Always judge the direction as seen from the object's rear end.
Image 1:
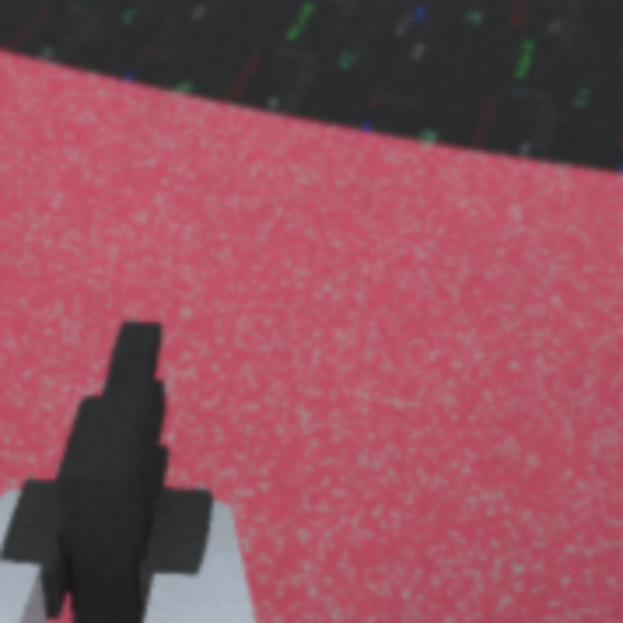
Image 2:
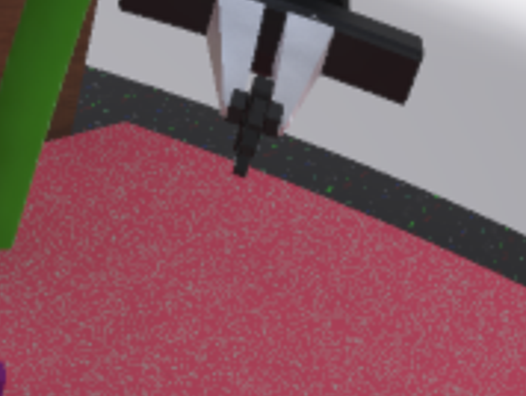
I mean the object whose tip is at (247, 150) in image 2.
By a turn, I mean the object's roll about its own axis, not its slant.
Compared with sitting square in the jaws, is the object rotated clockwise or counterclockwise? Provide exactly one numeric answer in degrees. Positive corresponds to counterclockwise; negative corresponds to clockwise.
0
